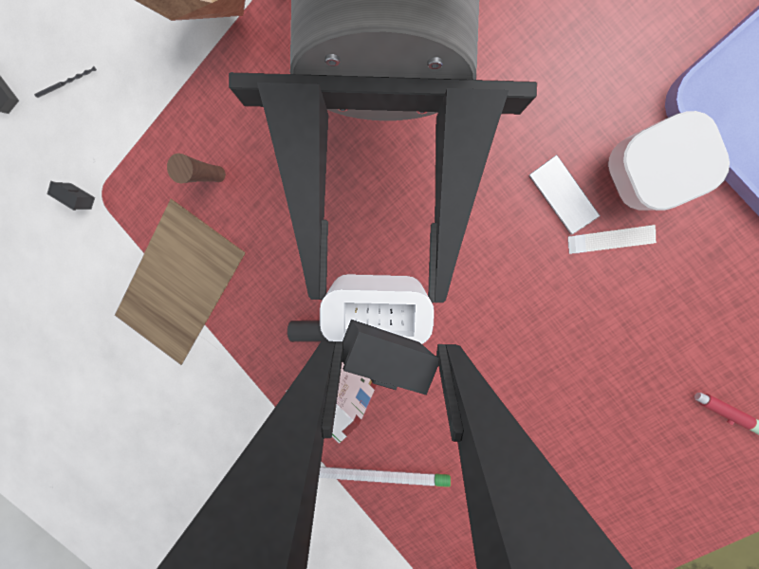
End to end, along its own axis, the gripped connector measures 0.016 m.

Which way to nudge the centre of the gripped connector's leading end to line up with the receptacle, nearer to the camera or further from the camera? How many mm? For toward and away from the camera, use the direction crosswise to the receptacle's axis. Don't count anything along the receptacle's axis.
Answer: nearer, 4.6 mm

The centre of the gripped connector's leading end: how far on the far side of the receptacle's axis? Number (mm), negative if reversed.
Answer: 4.6

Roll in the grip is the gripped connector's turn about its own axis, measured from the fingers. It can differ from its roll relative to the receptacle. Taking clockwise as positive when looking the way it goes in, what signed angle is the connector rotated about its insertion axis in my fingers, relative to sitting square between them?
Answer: 20°

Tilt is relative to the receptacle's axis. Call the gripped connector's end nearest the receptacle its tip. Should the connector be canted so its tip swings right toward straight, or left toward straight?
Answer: Right

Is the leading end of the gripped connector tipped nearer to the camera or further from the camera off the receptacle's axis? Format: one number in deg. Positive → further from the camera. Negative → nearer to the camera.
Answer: 2

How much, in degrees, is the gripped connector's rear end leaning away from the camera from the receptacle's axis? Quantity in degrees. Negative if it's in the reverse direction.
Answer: -2

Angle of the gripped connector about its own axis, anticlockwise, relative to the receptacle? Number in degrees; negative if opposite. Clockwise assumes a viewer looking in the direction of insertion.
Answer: -21
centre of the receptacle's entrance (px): [379, 319]
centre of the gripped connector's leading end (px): [379, 346]
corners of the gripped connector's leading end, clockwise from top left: [350, 318], [419, 341], [406, 372], [338, 351]
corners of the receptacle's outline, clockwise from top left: [344, 302], [415, 304], [414, 336], [343, 334]
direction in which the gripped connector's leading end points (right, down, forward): [-0.24, -0.15, 0.96]
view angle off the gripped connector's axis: 23 degrees
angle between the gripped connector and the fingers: 26 degrees
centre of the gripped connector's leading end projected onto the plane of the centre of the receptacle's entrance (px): [379, 332]
